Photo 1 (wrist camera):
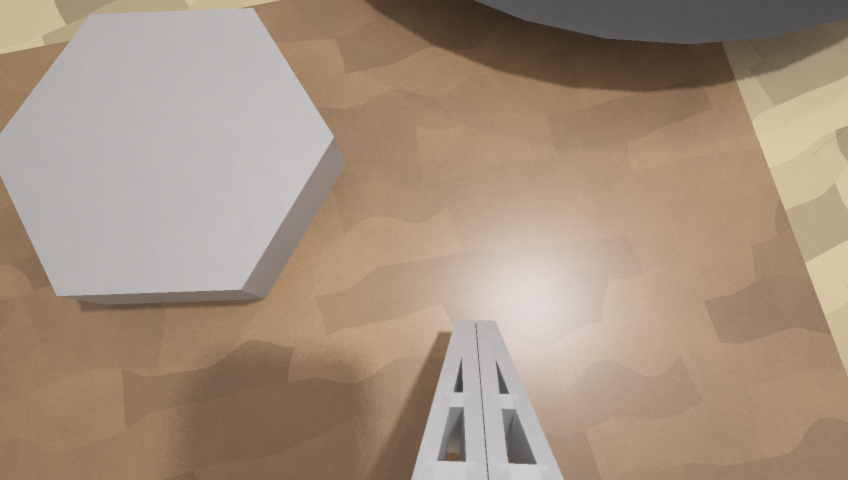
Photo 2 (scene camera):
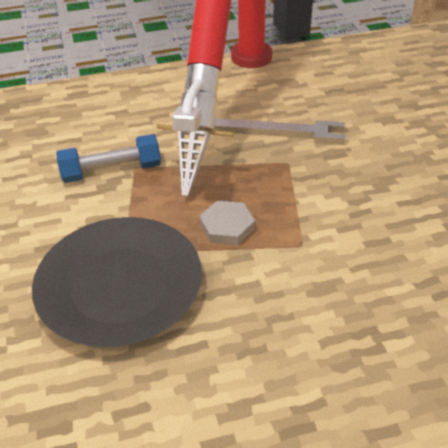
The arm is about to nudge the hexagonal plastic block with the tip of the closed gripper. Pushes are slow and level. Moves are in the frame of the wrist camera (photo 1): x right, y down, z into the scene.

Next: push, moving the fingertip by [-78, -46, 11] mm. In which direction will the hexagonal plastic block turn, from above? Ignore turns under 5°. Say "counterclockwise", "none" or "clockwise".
none

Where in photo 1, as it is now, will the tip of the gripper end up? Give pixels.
[169, 149]

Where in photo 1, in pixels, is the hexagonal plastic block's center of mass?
[178, 157]

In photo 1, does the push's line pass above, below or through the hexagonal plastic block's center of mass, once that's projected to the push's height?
Through it
